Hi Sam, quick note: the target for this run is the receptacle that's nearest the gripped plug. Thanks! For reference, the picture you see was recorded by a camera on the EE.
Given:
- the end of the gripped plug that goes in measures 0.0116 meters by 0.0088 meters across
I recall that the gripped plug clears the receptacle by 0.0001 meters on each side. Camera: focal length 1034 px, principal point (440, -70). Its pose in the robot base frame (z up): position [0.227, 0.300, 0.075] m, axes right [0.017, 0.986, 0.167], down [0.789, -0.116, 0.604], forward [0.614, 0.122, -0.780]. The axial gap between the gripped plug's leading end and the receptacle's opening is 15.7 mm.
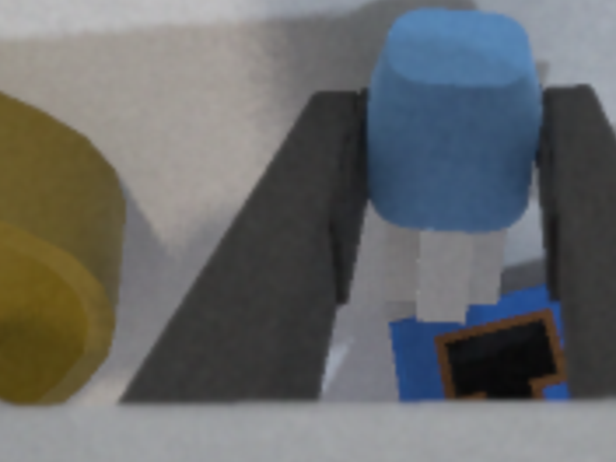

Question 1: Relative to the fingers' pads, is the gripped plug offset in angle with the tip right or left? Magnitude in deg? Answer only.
6° left
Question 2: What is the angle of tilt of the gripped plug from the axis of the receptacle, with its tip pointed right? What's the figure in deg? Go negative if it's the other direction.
-12
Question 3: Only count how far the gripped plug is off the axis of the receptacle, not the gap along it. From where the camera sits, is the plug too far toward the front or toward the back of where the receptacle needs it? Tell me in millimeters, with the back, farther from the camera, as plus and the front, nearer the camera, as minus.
+2.0 mm
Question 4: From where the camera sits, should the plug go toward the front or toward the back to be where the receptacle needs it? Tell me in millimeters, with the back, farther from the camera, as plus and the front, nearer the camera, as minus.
-2.0 mm
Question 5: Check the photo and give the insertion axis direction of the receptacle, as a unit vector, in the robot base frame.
[0.99, 0.15, 0.00]
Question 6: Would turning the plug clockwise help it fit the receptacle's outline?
No.
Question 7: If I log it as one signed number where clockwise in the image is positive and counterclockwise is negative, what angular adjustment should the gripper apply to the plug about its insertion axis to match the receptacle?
-11°
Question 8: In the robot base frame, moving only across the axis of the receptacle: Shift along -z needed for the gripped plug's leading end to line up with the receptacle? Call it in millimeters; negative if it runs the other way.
-1.8
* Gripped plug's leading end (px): (441, 276)
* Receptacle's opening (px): (500, 358)
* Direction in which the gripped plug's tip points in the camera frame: [-0.04, 0.80, 0.60]
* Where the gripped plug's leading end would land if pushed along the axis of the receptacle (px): (463, 351)
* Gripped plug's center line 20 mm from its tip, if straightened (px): (407, 158)
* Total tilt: 12°
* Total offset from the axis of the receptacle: 4.4 mm
